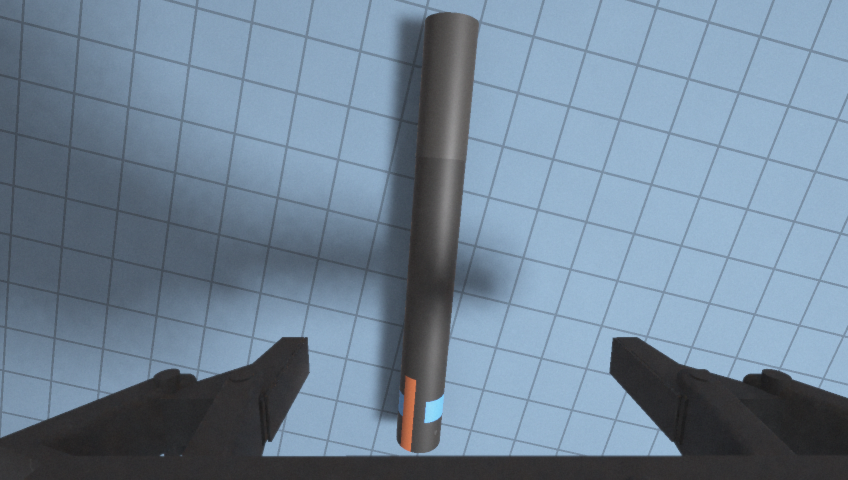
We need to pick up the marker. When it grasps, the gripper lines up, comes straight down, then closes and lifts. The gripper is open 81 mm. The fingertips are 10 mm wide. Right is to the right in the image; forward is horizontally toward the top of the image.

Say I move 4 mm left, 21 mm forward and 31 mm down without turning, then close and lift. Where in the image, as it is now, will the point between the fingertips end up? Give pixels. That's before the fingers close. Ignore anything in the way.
(439, 252)

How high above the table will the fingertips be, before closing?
7 mm

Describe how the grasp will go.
It's held firmly, and lifts cleanly.

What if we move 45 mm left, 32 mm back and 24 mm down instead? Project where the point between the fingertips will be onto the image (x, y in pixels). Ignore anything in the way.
(319, 408)
